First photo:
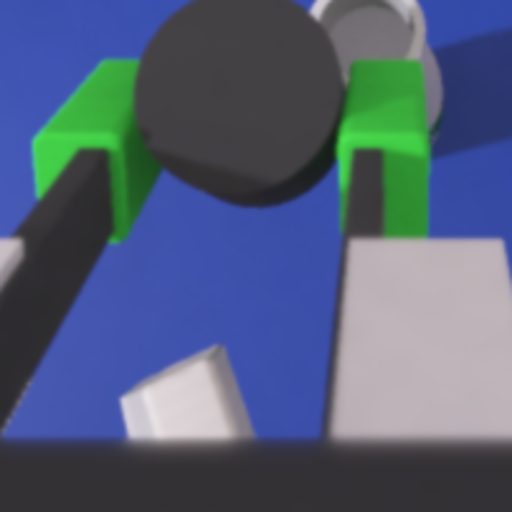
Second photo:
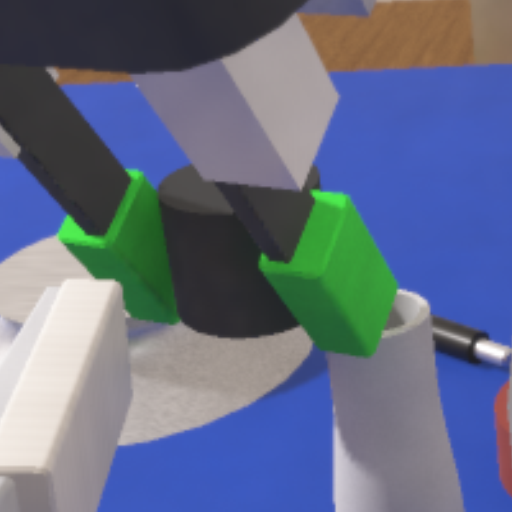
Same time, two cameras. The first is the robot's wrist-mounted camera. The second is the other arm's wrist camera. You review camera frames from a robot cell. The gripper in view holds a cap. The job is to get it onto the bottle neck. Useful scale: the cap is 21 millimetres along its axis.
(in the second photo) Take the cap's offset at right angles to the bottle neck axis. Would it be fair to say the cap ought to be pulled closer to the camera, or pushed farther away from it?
pushed
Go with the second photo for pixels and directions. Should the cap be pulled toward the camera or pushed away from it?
pushed
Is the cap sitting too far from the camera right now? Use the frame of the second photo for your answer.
No
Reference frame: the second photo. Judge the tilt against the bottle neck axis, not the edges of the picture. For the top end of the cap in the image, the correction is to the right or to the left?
left
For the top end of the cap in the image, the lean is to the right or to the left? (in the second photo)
right
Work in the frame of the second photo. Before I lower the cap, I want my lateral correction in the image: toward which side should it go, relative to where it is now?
The right.
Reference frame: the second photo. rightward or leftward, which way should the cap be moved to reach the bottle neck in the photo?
rightward
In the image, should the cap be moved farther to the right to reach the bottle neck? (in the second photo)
Yes
